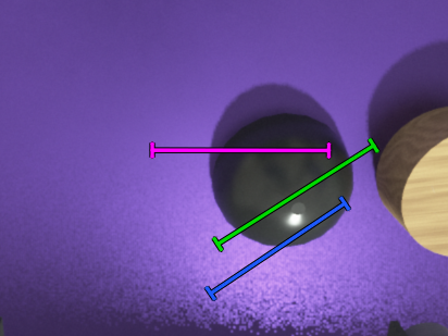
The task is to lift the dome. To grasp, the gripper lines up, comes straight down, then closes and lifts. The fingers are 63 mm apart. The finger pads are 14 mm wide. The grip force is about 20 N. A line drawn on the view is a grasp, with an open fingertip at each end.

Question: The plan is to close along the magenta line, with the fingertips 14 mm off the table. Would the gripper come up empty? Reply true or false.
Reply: true
